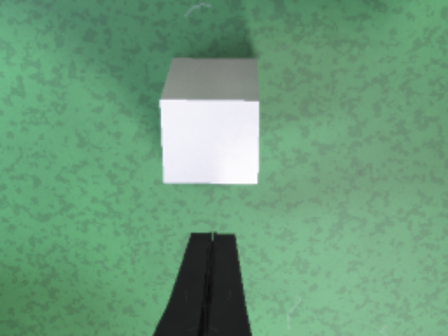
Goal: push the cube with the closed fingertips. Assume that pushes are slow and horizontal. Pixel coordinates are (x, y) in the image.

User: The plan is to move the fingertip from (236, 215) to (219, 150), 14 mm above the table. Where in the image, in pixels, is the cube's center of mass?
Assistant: (212, 117)

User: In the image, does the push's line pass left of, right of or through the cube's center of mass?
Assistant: Through it

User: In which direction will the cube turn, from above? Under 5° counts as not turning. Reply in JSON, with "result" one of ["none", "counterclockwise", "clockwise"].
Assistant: {"result": "none"}
